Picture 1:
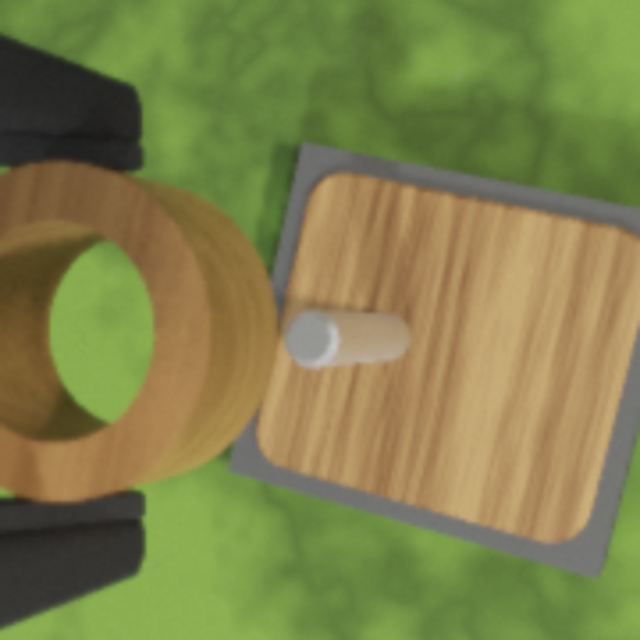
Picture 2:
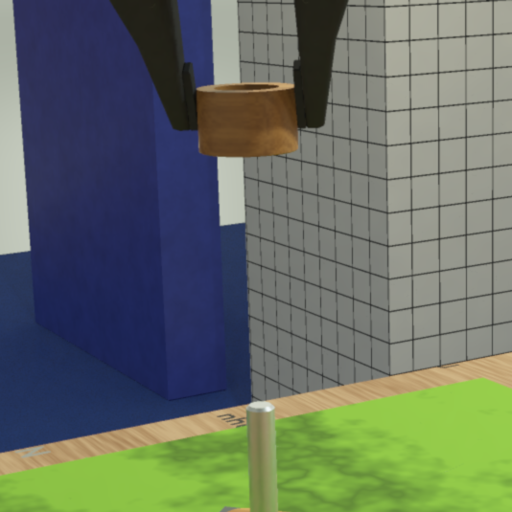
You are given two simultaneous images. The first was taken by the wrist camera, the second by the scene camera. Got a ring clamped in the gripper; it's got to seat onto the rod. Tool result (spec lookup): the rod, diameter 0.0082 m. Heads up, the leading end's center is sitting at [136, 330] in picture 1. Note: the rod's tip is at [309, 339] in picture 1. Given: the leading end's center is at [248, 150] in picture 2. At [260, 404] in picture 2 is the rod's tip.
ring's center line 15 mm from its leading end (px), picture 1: [64, 331]
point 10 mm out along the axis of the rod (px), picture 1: [288, 339]
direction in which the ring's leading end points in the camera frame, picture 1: [0.37, -0.02, 0.93]
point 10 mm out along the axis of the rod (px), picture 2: [259, 371]
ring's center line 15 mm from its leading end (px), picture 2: [246, 96]
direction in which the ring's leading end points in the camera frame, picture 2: [0.03, 0.97, 0.23]
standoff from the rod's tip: 72.5 mm
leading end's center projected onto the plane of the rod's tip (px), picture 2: [257, 399]
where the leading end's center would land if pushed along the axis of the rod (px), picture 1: [341, 329]
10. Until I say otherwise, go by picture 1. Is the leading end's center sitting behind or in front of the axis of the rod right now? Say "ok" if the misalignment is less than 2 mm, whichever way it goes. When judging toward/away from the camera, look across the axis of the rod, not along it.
in front
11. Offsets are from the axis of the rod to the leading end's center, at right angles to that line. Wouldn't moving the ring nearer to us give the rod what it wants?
No
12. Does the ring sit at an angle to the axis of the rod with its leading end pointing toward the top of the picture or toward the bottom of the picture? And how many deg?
0°
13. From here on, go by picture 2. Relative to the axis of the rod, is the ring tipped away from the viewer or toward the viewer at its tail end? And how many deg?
0°
